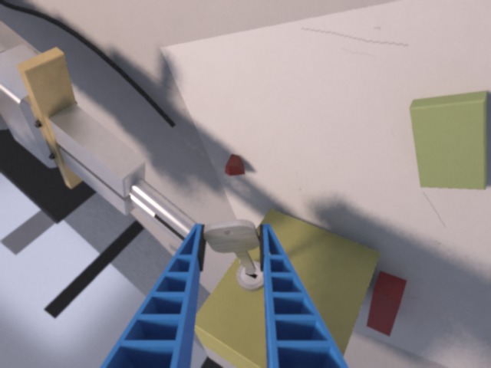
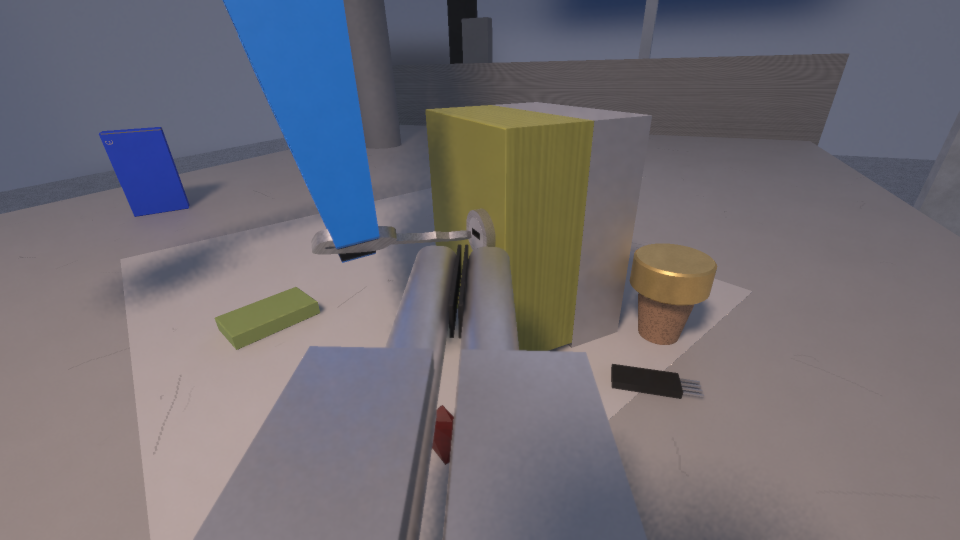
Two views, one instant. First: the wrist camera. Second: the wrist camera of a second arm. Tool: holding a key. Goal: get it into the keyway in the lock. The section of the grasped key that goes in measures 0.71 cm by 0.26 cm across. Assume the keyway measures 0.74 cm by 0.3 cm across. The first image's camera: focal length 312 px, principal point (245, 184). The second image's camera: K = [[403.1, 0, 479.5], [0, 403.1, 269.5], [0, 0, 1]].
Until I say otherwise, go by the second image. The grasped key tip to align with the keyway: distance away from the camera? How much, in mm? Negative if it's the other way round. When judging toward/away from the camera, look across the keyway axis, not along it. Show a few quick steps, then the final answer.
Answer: The second image: tip at (469, 235), keyway at (476, 233)
The first image: tip at (251, 272), keyway at (251, 274)
Let g be the gap along the axis, d the offset away from the second image's camera, and s the offset downward in the second image
s ≈ 0.0 mm
In the second image it looks 2.4 mm out along the axis: 0.92 g + 0.38 d = 2.4
In the first image it looks 0.0 mm across the axis (right is positive): 0.97 d + 0.25 s = 0.0
Solving: g = 2.6 mm, d = 0.0 mm
So: 0.0
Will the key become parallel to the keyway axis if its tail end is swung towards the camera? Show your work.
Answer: If it were straight, the key would be seen about 68° from end-on
It's seen about 61° from end-on
Its tail end leans 68 - 61 = 7° towards the camera, so its tip points away from the camera
So: no
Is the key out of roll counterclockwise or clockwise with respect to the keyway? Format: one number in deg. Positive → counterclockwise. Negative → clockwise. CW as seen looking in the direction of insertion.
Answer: 31
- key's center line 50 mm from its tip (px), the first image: (229, 231)
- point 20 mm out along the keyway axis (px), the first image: (249, 257)
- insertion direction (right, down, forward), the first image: [0.08, 0.70, 0.70]
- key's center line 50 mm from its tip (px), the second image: (337, 241)
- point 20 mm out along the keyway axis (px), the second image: (427, 243)
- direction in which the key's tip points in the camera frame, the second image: [0.86, -0.09, 0.50]
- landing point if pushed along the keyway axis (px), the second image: (476, 233)
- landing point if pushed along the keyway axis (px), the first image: (251, 274)
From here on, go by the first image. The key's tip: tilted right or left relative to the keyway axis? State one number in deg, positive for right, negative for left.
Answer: 9
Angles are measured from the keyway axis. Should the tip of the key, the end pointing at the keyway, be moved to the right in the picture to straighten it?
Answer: No
